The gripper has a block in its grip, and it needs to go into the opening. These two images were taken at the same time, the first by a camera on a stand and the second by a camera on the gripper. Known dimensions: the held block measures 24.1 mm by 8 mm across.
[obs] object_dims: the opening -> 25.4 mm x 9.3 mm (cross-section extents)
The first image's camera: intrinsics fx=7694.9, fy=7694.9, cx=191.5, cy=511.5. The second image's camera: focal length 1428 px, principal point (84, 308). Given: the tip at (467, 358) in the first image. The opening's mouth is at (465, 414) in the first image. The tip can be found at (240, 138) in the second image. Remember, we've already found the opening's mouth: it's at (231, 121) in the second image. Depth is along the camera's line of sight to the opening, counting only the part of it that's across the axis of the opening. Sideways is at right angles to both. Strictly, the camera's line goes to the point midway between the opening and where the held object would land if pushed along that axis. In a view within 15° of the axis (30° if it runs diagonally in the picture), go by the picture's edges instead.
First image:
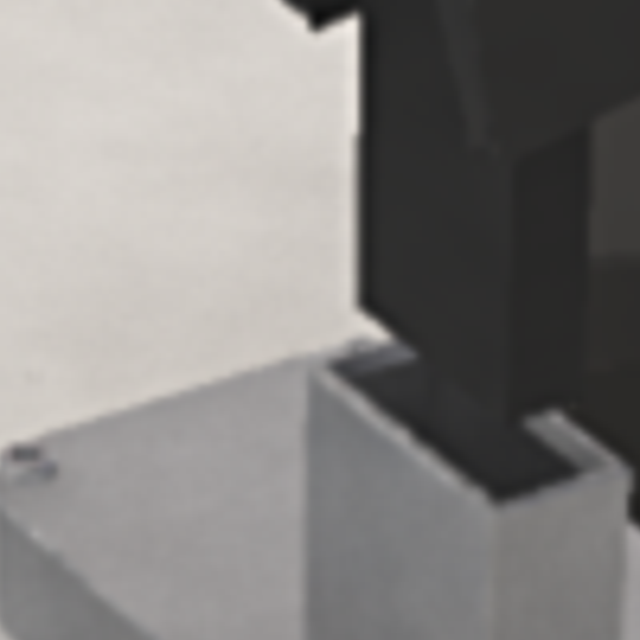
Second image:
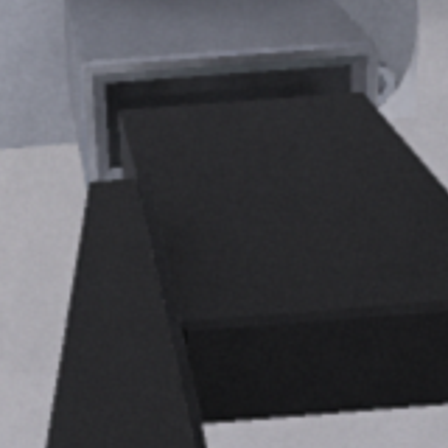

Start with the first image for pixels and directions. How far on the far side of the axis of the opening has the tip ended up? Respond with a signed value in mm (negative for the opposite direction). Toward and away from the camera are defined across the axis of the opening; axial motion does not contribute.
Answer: 0
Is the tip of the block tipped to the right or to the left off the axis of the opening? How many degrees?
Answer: 0°
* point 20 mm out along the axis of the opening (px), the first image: (469, 213)
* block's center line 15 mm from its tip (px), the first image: (471, 205)
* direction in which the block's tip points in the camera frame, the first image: [0.00, 0.86, 0.51]
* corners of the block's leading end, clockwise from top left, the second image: (123, 113), (356, 96), (355, 163), (126, 180)
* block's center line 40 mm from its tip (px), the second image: (327, 304)
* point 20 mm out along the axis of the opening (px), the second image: (265, 188)
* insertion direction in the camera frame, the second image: [-0.06, -0.42, 0.90]
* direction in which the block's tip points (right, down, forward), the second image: [-0.06, -0.41, 0.91]
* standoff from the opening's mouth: 6 mm
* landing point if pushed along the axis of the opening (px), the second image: (232, 121)
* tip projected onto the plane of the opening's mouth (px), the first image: (466, 415)
